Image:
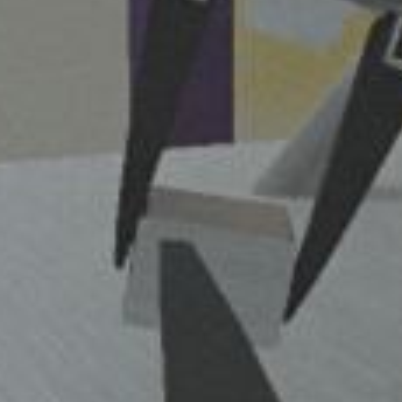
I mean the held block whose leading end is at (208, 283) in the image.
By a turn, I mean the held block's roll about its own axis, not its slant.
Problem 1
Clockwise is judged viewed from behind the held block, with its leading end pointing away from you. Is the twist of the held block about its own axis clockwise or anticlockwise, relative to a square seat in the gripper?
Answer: Clockwise

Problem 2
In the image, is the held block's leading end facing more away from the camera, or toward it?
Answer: Toward

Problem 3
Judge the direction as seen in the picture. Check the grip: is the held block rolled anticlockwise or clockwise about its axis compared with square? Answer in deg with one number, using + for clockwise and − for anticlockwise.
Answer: -10

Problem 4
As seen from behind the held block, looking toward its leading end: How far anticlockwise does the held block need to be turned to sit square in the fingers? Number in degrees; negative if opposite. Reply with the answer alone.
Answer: 10

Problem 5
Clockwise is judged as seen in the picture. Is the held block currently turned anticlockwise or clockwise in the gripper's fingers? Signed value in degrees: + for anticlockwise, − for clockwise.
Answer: 10
